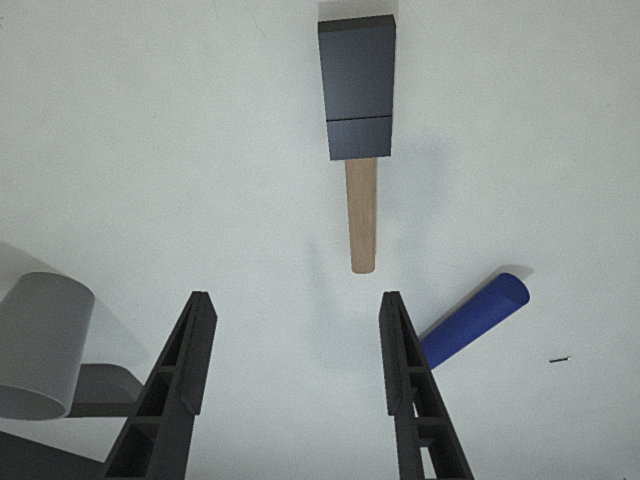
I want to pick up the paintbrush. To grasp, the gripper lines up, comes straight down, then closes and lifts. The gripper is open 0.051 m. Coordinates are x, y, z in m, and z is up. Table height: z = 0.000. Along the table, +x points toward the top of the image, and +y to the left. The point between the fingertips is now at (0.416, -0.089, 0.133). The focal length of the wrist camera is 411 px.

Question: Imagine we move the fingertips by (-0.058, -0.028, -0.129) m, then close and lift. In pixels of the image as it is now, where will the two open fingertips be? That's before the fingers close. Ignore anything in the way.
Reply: (312, 171) and (396, 171)

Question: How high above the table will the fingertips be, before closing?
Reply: 0.004 m

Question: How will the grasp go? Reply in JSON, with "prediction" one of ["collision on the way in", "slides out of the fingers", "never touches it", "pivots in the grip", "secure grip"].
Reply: {"prediction": "secure grip"}

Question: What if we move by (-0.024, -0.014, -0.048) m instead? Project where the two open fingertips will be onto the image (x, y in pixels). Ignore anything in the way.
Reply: (277, 235) and (397, 235)

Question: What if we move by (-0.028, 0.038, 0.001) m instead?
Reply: (120, 348) and (263, 348)

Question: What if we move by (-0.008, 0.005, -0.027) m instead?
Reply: (216, 251) and (357, 251)

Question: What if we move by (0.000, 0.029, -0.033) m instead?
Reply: (148, 224) and (291, 224)

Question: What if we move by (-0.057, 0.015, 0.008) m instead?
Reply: (201, 396) and (328, 396)

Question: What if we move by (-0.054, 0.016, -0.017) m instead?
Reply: (207, 336) and (325, 336)

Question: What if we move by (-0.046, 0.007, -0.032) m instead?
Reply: (231, 296) and (346, 296)

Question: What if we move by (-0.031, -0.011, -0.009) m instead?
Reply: (263, 325) and (398, 325)
